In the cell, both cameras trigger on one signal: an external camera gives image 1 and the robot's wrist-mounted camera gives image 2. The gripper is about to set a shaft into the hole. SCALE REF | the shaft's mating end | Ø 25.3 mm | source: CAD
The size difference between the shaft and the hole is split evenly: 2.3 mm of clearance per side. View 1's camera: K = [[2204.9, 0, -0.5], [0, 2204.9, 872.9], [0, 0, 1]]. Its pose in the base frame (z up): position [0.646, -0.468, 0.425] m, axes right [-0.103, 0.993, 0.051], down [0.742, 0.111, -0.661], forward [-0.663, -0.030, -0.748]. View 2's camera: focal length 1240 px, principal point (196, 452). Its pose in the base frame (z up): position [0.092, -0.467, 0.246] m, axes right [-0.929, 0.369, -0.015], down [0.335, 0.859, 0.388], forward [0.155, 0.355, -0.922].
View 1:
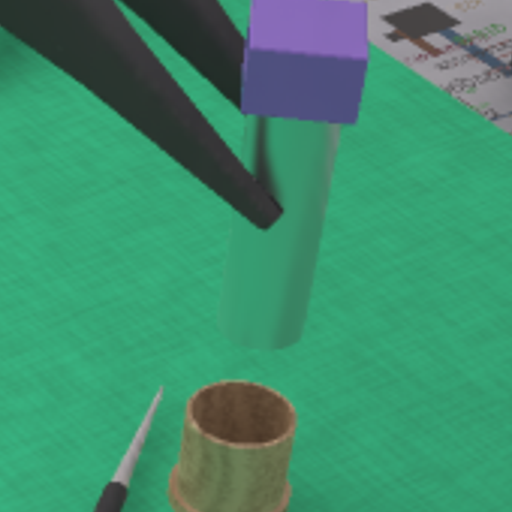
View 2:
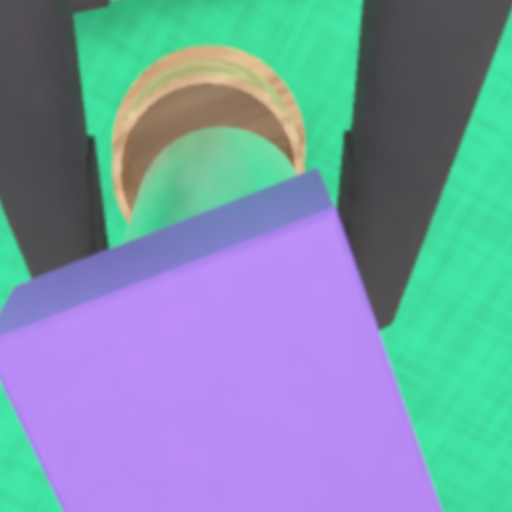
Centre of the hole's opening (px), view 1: (241, 413)
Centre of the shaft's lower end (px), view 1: (260, 324)
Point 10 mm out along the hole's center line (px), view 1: (246, 385)
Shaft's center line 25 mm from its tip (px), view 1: (273, 247)
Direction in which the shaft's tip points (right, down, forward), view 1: [-0.05, 0.66, 0.75]
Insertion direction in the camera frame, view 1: [-0.05, 0.66, 0.75]
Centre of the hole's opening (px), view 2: (207, 173)
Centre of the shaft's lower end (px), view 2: (220, 213)
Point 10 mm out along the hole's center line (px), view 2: (207, 184)
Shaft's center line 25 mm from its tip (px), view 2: (221, 253)
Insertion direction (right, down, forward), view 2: [0.01, -0.39, 0.92]
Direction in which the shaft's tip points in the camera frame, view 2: [0.02, -0.39, 0.92]
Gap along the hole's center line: 30.0 mm
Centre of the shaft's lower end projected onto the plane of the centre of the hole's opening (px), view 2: (220, 176)
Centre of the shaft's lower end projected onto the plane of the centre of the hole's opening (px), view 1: (246, 410)

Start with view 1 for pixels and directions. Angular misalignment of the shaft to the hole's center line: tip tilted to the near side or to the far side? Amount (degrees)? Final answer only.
0°

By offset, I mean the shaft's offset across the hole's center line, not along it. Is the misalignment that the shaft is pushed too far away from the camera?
Yes

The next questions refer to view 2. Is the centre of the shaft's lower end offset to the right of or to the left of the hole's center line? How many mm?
2.1 mm right
